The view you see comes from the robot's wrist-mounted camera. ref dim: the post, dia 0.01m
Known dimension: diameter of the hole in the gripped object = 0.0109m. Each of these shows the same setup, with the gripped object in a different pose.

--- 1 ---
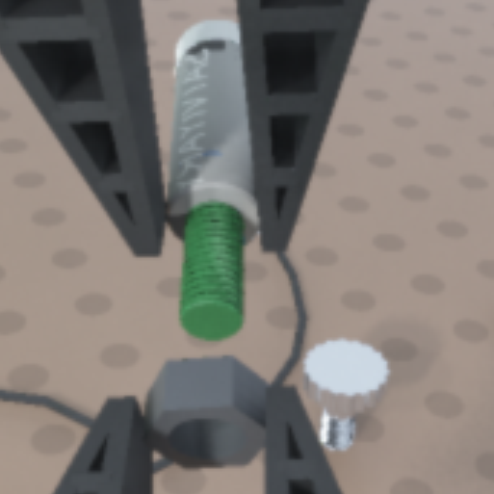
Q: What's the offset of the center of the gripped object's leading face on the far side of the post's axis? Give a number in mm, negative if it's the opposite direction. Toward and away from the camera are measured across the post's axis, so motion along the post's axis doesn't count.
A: 0.0
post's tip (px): (211, 322)
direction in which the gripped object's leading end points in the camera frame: [-0.04, -0.83, 0.56]

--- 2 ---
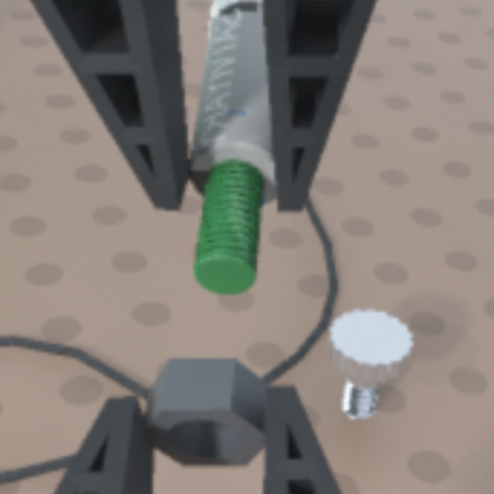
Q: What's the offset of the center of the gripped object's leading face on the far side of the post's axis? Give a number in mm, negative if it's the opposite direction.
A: -0.3
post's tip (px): (224, 277)
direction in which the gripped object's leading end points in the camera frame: [0.04, -0.84, 0.53]

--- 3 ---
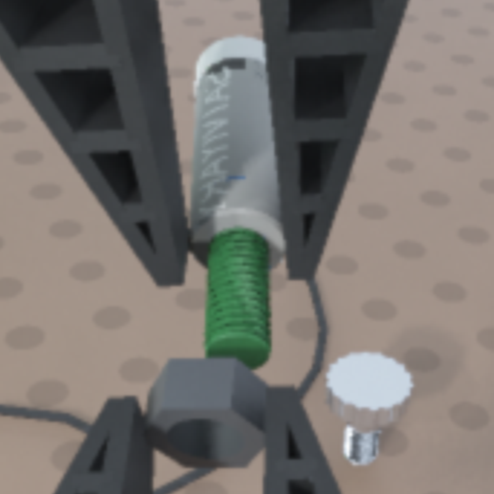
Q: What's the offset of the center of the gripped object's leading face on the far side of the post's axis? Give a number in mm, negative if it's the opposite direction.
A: 1.9
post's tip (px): (237, 354)
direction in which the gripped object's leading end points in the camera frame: [0.04, -0.83, 0.55]

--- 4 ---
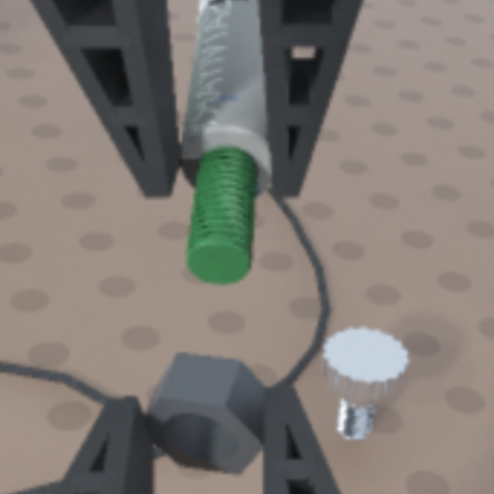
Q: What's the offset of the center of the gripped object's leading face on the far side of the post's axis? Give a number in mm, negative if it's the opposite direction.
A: 7.6
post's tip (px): (218, 264)
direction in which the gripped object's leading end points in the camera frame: [0.21, -0.76, 0.61]

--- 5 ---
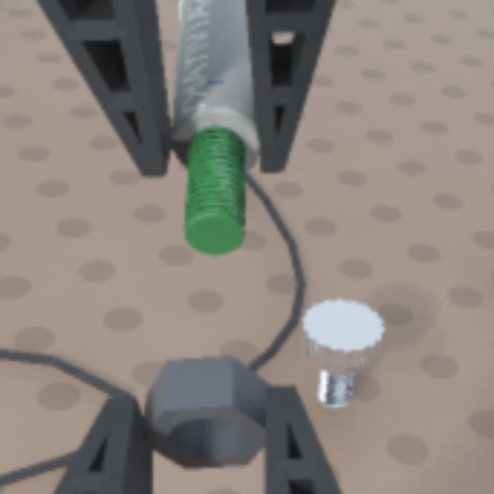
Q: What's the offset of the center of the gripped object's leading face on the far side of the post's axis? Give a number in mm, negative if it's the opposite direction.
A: 0.0
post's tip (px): (214, 236)
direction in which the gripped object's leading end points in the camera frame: [-0.04, -0.83, 0.56]

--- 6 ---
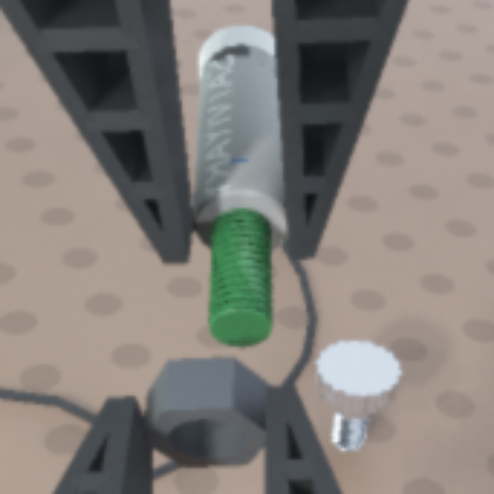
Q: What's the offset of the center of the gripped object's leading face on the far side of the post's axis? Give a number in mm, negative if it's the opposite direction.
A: -0.9
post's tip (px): (240, 329)
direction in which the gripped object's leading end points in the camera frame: [-0.01, -0.84, 0.54]

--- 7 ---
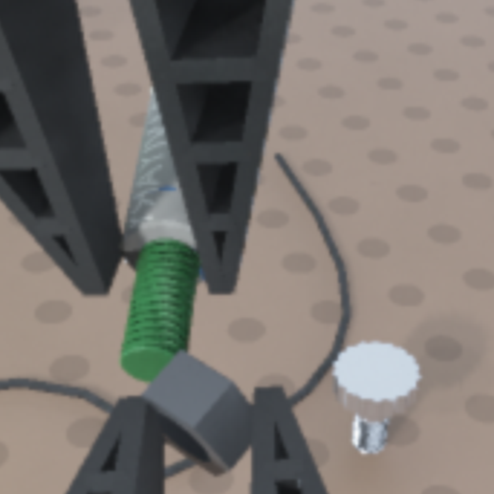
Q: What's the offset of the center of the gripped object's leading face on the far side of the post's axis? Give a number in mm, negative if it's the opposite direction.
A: -3.8
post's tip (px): (152, 367)
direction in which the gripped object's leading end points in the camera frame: [0.59, -0.73, 0.34]

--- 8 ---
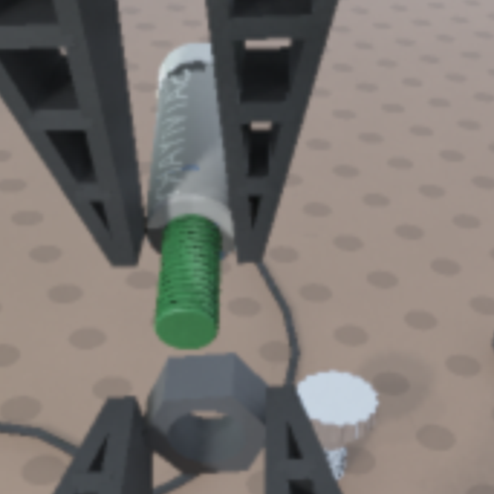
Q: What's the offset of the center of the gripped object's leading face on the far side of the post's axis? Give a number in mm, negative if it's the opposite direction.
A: -0.8
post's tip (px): (186, 331)
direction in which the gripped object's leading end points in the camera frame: [-0.02, -0.73, 0.68]
